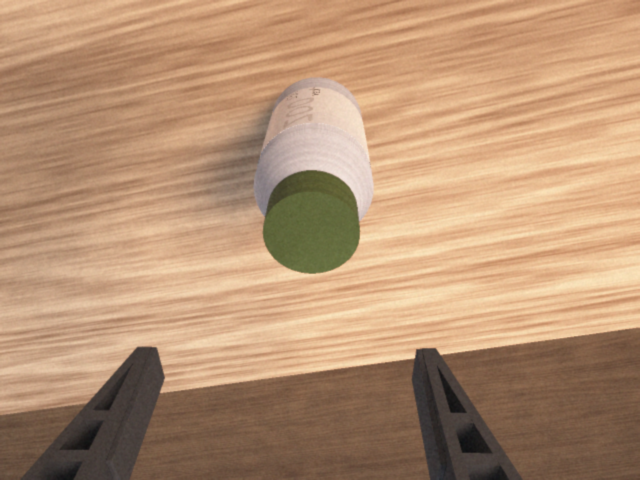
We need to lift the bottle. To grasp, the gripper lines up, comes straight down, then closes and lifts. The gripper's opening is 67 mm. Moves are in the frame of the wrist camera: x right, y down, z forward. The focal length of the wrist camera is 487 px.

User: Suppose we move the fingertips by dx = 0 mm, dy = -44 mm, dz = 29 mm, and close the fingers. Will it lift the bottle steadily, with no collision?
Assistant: Yes.

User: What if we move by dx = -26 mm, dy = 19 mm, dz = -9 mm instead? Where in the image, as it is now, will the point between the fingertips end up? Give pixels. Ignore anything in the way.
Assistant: (179, 451)

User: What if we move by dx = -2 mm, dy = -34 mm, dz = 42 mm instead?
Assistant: (288, 235)

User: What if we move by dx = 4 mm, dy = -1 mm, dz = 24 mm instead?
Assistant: (305, 340)

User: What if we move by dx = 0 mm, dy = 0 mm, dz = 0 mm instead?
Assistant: (288, 363)

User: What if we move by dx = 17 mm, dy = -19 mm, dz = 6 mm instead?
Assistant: (349, 288)

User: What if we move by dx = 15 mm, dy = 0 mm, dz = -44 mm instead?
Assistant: (354, 426)

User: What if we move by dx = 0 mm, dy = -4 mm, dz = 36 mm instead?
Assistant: (294, 324)

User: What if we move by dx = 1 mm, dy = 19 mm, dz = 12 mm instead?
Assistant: (292, 418)
